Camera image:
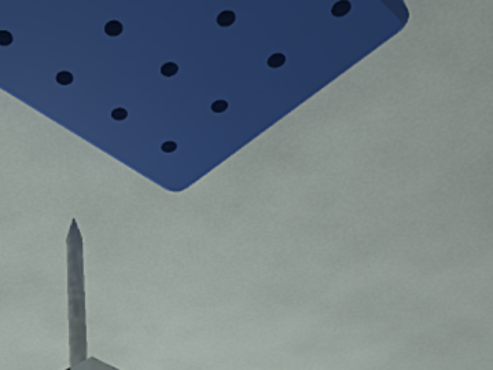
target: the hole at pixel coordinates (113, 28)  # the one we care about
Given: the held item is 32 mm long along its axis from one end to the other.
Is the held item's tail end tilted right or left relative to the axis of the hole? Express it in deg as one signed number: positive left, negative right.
-1
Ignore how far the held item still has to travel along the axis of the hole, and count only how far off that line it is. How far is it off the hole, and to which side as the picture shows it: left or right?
6.8 mm to the left
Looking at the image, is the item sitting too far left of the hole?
Yes
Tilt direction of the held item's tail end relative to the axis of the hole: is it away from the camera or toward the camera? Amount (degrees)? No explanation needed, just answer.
5° away
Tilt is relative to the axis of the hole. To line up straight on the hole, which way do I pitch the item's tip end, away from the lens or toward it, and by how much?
Away from the lens, 5°
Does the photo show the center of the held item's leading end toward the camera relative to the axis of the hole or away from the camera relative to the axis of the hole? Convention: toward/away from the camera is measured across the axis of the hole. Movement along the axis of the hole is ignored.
Away
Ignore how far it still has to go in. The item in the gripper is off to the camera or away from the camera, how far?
Away from the camera, 1.0 mm.
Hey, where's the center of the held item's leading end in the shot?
(73, 219)
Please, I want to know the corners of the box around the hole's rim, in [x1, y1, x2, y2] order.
[104, 20, 123, 36]
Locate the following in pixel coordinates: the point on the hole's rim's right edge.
(123, 28)
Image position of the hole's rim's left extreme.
(104, 28)
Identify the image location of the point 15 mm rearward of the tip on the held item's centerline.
(77, 315)
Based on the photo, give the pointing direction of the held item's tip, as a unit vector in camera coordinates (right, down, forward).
[-0.03, -0.85, 0.52]
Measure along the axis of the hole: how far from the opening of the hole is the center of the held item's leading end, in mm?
41.2 mm
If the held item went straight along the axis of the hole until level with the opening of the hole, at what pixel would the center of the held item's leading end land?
(73, 35)
